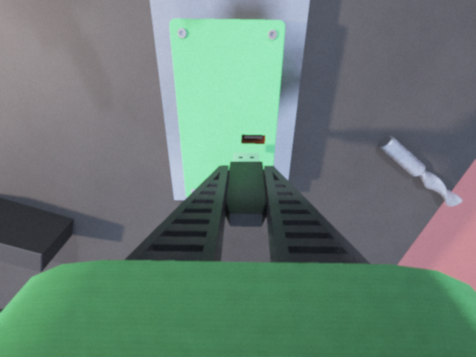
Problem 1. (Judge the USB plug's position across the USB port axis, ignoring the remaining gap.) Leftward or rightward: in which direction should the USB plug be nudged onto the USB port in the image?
Rightward

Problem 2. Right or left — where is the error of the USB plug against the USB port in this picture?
Left

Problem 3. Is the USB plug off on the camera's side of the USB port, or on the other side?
the other side

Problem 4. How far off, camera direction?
3.4 mm too far from the camera.
